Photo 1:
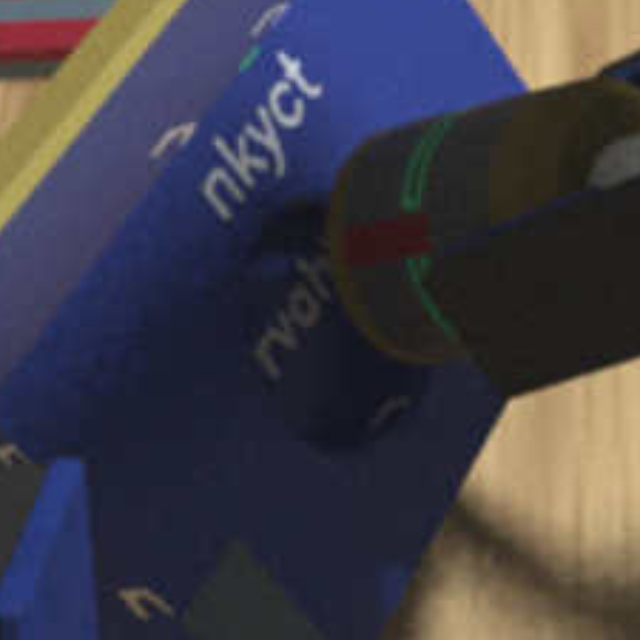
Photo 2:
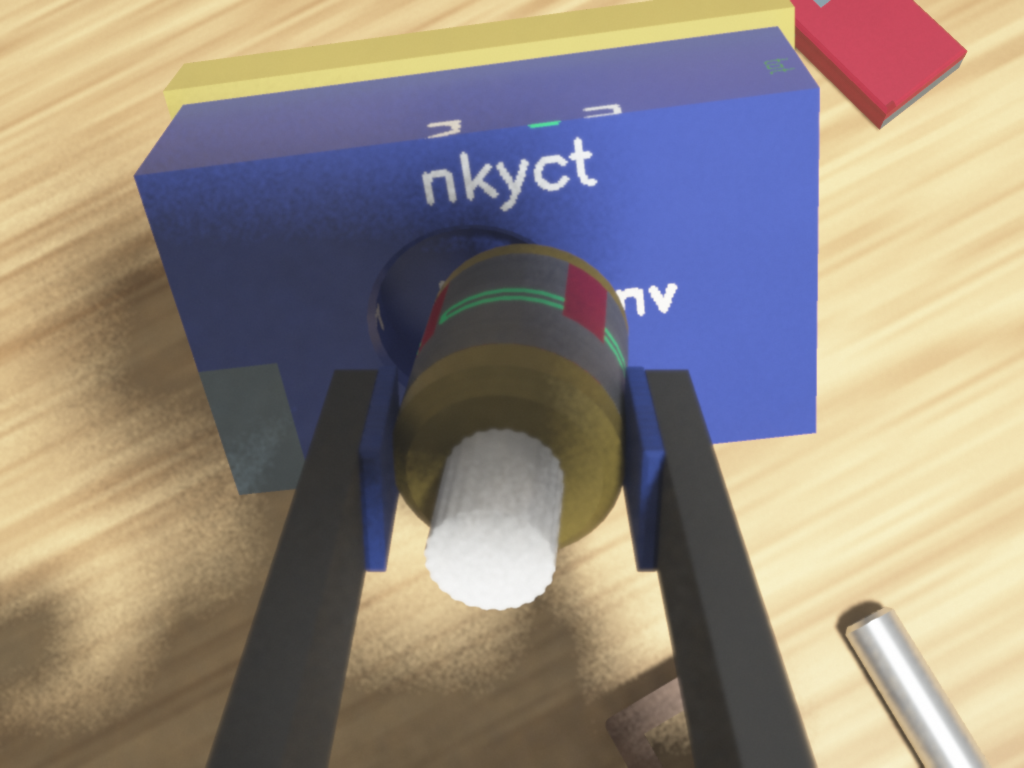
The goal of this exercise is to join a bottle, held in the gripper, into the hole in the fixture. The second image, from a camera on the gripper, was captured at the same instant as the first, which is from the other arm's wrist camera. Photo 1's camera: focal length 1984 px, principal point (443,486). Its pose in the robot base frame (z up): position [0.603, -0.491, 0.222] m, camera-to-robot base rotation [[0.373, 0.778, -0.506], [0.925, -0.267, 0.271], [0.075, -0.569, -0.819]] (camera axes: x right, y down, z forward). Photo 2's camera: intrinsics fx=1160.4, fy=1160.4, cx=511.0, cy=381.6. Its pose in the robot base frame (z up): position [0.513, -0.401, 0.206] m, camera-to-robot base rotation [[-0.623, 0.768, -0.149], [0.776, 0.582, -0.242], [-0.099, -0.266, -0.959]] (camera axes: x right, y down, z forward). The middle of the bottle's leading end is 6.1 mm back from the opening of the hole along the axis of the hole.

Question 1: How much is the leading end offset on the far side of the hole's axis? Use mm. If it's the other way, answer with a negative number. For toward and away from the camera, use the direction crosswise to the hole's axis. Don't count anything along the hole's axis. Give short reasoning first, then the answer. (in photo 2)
Photo 2: leading end at (530,325), hole at (473,322)
Photo 1: leading end at (404,247), hole at (340,324)
Let g be the gap along the axis, d the offset away from photo 2's camera, and s the offset to the right in photo 2
s ≈ 6.8 mm
In photo 2 it looks 0.0 mm out along the axis: 0.5 g + 0.87 d - 0.04 s = 0.0
In photo 1 it looks 7.6 mm out along the axis: 0.71 g + 0.31 d + 0.63 s = 7.6
Solving: g = 6.1 mm, d = -3.2 mm
=> -3.2

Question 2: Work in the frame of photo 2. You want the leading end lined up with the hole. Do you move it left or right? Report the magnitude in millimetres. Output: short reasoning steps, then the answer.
Leading end at (530,325), hole at (473,322)
Gap along the axis ≈ 6.1 mm
Pushed straight in, it lands at (529,300)
Its miss has a component of 55.4 px right
Scale that way ≈ 8.14 px/mm
Offset = 55.4 / 8.14 = 6.8 mm
=> 6.8 mm left

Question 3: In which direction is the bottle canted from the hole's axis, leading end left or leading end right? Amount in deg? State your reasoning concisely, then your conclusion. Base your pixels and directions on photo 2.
Leading end at (530,325)
30 mm back along its center line: (503,479)
If it were straight, that would be at (534,481)
The difference has a component of 31.0 px left
At about 10.41 px/mm, that's 31.0 / 10.41 = 3.0 mm
Its back end leans asin(3.0 / 30) = 6° that way, so its leading end points right
=> 6° right
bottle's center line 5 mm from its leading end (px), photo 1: (439,241)
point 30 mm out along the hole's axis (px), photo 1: (579,272)
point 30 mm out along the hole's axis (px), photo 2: (465,468)
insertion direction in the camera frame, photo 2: [0.00, -0.54, 0.84]
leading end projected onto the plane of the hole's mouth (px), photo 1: (360,258)

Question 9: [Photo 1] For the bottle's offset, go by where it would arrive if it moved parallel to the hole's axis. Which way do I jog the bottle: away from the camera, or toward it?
toward

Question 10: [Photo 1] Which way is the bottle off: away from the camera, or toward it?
away
